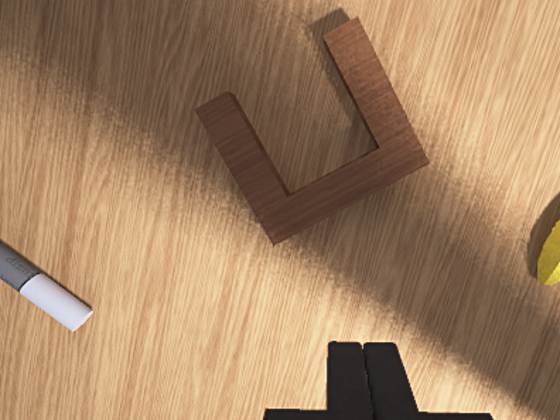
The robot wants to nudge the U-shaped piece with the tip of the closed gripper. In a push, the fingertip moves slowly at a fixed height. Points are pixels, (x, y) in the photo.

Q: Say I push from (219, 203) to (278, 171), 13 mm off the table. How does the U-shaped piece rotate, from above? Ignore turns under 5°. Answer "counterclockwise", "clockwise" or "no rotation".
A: no rotation
